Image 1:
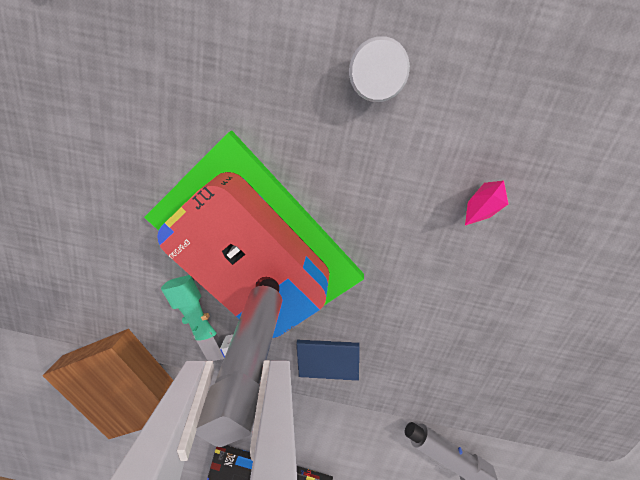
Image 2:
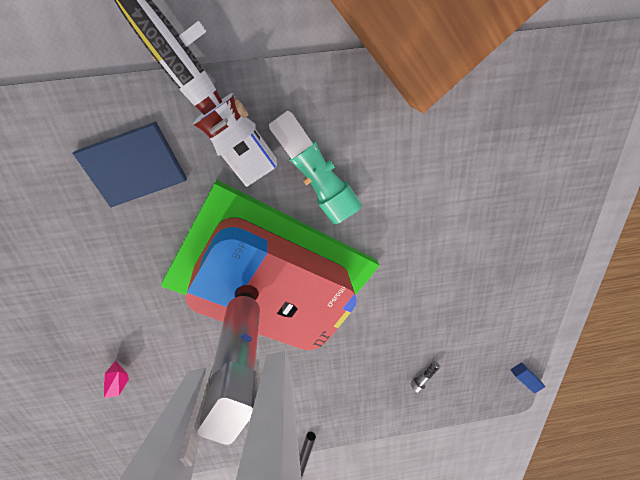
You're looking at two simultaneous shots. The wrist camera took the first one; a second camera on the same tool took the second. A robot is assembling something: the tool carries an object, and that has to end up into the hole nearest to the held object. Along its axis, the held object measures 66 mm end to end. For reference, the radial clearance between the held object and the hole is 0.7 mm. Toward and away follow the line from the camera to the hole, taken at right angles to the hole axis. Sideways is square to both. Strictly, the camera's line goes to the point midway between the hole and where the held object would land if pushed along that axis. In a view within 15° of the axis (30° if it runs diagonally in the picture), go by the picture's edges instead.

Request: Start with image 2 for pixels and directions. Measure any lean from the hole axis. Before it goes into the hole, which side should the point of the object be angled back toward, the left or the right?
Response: It should be angled back toward the left.

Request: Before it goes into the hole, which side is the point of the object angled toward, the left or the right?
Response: It's angled toward the right.

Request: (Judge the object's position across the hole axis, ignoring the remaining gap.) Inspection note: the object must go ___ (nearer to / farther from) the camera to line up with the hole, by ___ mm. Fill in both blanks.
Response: Nearer to, 2 mm

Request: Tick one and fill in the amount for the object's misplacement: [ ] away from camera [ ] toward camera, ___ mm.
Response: Away from camera, 2 mm

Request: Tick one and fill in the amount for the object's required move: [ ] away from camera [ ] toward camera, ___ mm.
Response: Toward camera, 2 mm

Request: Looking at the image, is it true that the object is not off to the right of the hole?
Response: Yes

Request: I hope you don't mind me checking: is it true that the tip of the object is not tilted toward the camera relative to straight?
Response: Yes
